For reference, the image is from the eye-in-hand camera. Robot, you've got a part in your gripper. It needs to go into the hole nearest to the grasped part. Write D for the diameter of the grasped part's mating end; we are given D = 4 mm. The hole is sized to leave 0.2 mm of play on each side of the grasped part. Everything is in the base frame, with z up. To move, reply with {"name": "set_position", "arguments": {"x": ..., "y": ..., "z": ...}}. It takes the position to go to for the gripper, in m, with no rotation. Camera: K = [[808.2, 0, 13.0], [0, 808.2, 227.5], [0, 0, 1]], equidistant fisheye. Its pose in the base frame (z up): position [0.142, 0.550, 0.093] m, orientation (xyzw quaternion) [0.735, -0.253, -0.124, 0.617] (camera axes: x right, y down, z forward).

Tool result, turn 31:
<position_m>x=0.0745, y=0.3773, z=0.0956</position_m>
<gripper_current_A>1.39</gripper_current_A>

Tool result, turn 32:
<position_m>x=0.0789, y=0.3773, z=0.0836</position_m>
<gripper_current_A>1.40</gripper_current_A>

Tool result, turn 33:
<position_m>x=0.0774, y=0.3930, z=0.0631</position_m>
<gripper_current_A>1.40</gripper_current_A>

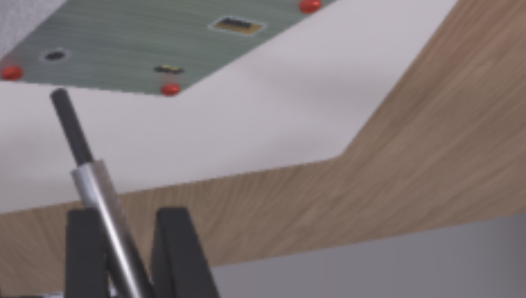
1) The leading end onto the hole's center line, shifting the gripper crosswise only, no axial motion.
{"name": "set_position", "arguments": {"x": 0.0782, "y": 0.3929, "z": 0.0631}}
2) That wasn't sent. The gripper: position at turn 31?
x=0.0745, y=0.3773, z=0.0956
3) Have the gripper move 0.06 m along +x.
{"name": "set_position", "arguments": {"x": 0.1374, "y": 0.3930, "z": 0.0631}}
